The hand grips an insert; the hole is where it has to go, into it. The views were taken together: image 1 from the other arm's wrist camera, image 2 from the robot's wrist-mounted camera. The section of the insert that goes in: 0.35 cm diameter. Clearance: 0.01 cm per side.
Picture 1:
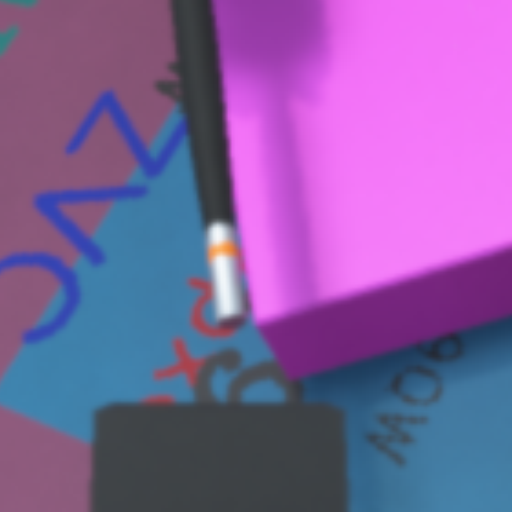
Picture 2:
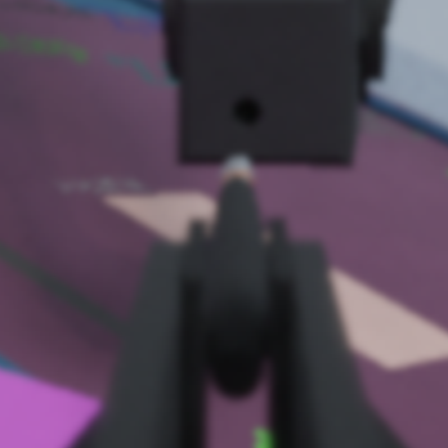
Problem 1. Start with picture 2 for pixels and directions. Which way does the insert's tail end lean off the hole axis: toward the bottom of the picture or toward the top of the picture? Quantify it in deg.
0°
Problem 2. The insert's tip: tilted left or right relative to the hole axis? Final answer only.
left
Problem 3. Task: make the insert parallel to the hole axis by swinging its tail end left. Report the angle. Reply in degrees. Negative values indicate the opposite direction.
6
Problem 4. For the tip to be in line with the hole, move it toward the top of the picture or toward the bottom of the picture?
up
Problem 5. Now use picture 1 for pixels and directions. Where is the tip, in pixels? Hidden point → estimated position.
(231, 322)
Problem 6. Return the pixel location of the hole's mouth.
(240, 467)
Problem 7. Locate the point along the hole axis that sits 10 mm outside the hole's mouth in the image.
(239, 382)
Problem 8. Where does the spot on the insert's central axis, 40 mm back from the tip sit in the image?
(198, 54)
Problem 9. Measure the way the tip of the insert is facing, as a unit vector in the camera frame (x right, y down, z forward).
[0.10, 0.88, -0.46]
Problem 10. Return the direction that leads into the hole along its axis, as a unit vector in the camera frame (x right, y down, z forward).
[0.00, 0.89, -0.45]
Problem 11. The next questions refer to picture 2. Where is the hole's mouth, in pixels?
(247, 112)
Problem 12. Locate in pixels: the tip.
(237, 171)
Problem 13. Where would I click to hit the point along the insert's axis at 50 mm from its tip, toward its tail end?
(237, 275)
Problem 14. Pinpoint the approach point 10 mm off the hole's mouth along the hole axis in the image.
(239, 124)
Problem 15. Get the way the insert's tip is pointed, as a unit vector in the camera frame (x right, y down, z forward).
[-0.02, -0.13, 0.99]
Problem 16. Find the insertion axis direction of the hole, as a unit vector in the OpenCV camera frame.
[0.09, -0.13, 0.99]
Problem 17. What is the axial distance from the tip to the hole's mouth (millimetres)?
20.0 mm
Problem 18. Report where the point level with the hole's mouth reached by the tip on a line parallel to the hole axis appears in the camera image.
(253, 144)
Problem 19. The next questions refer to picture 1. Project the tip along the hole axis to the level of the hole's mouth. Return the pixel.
(232, 483)
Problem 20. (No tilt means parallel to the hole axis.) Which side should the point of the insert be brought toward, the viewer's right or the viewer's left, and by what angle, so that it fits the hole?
The viewer's left, 6°
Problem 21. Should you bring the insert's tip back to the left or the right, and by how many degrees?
The left, 6°
